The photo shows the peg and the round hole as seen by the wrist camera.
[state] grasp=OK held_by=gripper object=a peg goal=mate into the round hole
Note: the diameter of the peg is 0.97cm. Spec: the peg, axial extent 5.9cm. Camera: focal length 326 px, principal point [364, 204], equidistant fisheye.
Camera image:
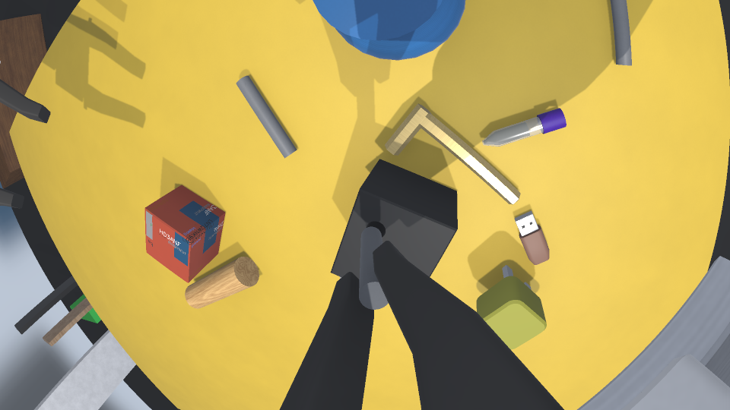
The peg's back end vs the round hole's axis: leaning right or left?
Right
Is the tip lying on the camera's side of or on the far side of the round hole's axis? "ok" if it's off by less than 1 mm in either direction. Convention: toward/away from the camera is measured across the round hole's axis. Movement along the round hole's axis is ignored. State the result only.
Camera's side
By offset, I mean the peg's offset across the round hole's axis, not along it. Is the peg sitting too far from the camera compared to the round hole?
No
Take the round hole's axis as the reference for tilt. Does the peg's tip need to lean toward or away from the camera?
It needs to lean toward the camera.
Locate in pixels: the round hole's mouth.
[375, 230]
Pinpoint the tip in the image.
[371, 236]
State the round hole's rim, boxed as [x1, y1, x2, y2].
[366, 221, 385, 238]
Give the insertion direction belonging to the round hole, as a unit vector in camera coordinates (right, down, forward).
[0.25, -0.43, 0.87]
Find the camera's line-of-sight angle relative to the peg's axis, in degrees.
18
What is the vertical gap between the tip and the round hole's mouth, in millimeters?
10
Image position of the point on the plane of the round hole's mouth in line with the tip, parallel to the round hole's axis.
[375, 226]
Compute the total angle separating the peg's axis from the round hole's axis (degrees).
20
